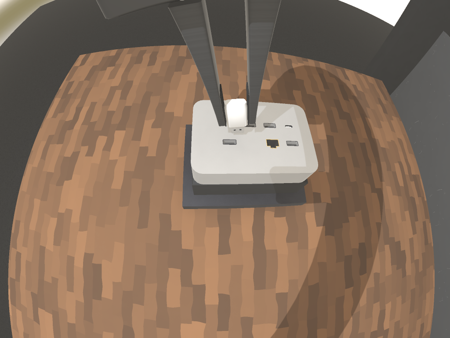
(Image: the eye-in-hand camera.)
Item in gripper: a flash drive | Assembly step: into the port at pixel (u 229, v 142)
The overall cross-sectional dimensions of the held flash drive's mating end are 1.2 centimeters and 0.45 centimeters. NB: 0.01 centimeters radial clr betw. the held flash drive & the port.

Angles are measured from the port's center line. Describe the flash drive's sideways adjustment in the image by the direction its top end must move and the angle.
Right, 10°
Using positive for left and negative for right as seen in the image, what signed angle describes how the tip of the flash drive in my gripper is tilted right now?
-10°
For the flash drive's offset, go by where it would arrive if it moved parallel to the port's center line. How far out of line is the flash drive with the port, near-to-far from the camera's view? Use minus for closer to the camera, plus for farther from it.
+9.7 mm
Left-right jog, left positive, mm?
5.3 mm
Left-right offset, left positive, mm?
-5.3 mm
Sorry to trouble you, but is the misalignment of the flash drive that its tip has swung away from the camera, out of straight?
Yes
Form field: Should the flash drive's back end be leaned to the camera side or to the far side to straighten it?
The back end should be leaned 3° to the far side.
